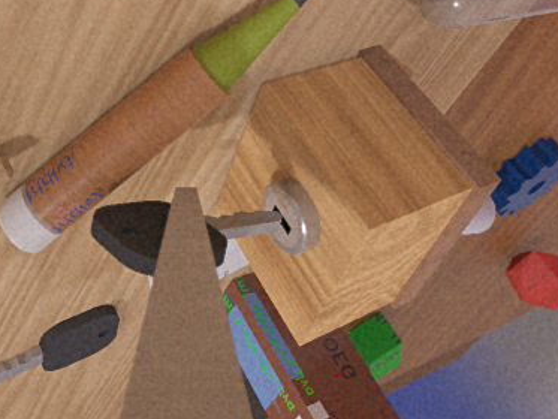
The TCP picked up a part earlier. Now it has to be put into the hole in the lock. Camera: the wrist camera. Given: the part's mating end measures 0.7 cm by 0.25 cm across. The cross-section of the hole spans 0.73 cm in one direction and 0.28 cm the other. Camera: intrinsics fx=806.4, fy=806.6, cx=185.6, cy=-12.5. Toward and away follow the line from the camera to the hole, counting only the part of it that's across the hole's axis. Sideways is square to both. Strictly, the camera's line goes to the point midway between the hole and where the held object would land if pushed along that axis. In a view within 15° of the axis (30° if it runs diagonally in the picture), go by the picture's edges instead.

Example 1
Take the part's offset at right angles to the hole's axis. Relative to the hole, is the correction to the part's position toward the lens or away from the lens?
Away from the lens
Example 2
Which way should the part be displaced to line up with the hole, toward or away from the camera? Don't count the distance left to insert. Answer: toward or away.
away
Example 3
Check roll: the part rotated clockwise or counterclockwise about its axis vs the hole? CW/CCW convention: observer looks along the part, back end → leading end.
Counterclockwise
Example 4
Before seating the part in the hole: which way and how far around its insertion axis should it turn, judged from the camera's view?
clockwise 27°
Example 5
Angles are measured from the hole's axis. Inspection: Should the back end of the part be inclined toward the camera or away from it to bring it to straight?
The back end should be inclined 15° away from the camera.
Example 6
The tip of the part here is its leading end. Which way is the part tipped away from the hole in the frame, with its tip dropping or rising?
dropping
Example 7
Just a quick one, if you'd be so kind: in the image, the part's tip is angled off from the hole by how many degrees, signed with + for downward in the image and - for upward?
+8°
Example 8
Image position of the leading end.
(278, 218)
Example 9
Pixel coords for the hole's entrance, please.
(281, 219)
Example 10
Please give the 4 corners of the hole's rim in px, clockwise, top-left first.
(275, 203), (291, 228), (288, 235), (272, 210)
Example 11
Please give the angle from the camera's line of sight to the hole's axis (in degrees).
60°
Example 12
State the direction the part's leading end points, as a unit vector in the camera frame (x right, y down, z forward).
[0.77, 0.07, 0.63]
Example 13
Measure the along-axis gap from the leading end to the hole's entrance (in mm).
3.4 mm
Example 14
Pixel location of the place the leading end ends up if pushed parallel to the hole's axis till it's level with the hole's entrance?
(289, 213)
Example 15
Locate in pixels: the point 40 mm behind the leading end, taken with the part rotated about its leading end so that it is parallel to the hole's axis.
(121, 277)
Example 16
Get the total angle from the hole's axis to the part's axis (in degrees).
17°
